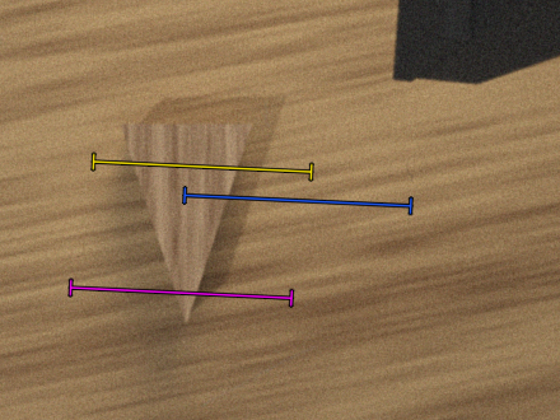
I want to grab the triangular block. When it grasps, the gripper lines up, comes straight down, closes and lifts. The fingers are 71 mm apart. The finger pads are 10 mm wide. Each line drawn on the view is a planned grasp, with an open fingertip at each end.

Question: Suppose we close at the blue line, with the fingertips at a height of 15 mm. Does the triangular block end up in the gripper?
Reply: No.
